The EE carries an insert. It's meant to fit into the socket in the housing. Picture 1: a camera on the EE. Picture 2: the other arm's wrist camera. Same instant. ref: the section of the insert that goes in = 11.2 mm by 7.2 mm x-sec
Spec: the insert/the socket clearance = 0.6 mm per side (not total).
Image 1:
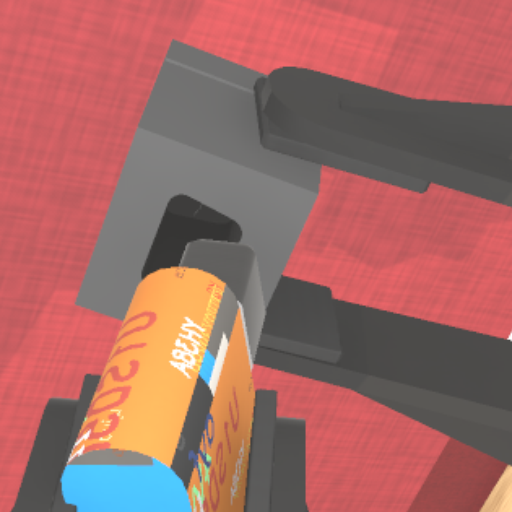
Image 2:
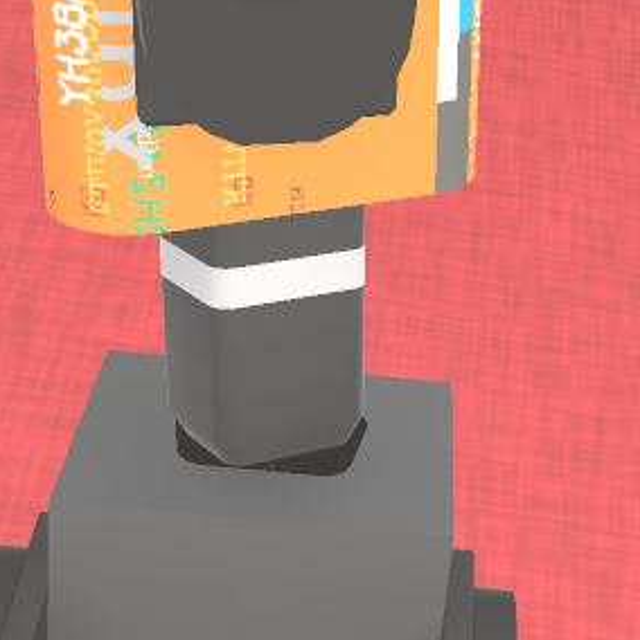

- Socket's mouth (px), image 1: (192, 251)
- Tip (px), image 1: (230, 274)
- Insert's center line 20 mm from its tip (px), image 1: (191, 403)
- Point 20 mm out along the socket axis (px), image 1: (162, 364)
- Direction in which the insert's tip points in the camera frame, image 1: [0.12, -0.57, 0.82]
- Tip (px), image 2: (272, 435)
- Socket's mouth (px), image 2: (268, 436)
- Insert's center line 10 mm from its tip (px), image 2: (270, 282)
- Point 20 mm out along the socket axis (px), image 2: (289, 139)
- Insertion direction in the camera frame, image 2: [-0.11, 0.89, 0.44]
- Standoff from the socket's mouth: 2.7 mm
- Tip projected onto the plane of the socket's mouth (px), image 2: (270, 472)
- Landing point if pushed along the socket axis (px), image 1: (232, 261)
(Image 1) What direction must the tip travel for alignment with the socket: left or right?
Left
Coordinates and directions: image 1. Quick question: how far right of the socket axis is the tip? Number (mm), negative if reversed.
4.4
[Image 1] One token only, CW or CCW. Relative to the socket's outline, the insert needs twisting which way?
CW
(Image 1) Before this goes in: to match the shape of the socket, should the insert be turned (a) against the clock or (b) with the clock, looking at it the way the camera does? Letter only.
b
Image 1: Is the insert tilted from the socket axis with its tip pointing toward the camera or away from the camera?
Toward
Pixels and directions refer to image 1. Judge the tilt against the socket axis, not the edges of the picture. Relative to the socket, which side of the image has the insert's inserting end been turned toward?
Right
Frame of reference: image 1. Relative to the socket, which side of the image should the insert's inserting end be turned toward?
Left
